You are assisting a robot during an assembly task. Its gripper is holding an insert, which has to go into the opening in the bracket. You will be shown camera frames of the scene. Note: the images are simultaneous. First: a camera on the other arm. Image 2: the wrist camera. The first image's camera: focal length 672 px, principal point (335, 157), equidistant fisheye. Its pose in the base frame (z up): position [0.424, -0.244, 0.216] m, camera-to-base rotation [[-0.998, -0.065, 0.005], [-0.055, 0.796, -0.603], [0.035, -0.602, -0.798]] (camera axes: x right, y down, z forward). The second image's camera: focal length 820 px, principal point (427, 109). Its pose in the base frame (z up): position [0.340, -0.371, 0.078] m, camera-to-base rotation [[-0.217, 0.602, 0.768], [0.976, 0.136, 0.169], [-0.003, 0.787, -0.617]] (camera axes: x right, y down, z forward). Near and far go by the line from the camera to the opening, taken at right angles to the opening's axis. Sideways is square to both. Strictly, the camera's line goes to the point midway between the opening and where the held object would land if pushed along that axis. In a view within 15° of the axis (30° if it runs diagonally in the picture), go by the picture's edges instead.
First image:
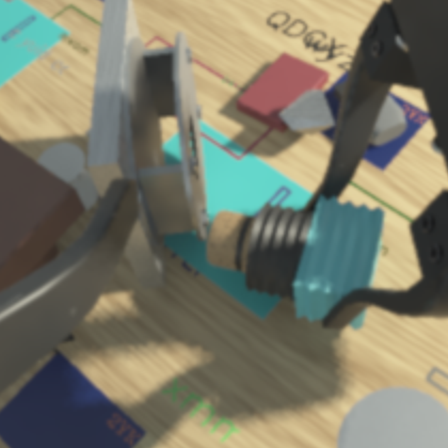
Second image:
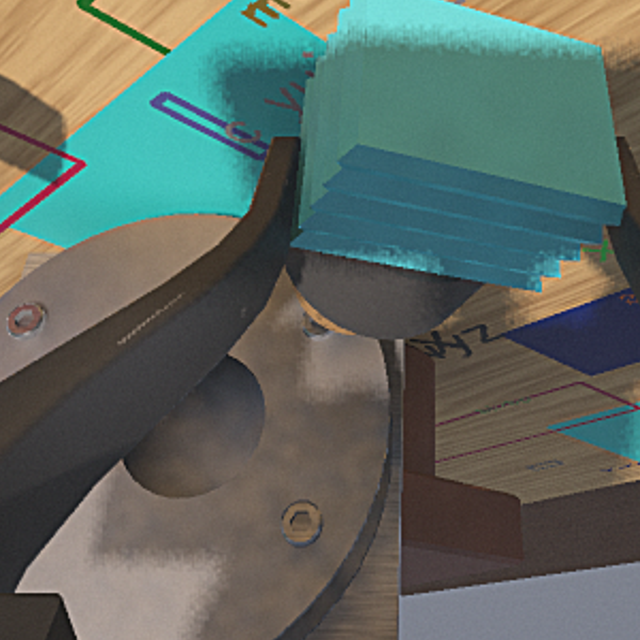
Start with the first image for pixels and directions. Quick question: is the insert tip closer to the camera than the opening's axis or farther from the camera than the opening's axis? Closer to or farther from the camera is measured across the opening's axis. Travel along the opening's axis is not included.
Farther

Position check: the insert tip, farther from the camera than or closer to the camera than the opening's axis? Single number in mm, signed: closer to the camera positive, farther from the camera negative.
-5.0

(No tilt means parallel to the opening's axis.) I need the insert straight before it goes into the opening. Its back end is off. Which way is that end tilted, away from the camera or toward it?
Toward the camera.

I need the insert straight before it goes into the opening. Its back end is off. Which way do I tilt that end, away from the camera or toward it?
Away from the camera.

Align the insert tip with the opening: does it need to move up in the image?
Yes

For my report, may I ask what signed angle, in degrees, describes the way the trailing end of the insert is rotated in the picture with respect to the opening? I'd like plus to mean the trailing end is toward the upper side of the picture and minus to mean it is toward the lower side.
-17°

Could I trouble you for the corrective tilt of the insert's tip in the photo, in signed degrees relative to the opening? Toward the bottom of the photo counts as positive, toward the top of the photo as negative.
+17°

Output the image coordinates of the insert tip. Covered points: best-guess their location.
(216, 236)

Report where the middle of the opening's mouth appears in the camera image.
(194, 147)

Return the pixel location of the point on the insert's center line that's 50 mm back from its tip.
(357, 267)

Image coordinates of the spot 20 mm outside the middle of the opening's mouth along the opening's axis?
(252, 141)

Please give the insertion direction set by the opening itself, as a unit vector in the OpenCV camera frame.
[-0.99, 0.11, -0.13]

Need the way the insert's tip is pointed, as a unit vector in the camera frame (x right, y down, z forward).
[-0.97, -0.19, 0.13]

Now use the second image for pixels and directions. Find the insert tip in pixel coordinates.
(347, 279)

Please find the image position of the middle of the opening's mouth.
(192, 420)

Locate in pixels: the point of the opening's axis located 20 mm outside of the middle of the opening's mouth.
(158, 372)

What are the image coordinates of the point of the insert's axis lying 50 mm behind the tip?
(474, 115)

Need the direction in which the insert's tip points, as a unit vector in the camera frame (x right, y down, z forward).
[-0.38, 0.55, 0.74]

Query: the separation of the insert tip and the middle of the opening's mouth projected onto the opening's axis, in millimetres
3.7 mm

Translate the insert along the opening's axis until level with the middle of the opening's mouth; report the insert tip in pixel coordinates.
(348, 289)

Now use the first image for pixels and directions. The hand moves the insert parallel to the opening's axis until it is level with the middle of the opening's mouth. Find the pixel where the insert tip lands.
(205, 238)

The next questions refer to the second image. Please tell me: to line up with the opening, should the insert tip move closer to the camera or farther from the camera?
Closer

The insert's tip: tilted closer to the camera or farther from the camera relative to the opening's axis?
Farther

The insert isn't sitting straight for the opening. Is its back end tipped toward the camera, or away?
Toward
